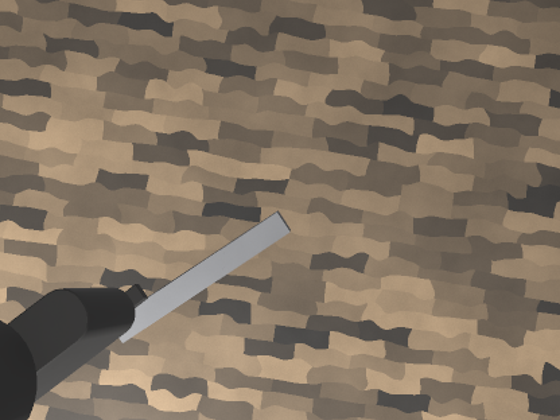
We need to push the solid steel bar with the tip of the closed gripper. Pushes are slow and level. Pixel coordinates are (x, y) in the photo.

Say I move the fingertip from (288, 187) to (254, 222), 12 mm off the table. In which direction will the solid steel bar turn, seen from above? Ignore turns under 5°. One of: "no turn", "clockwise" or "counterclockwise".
no turn
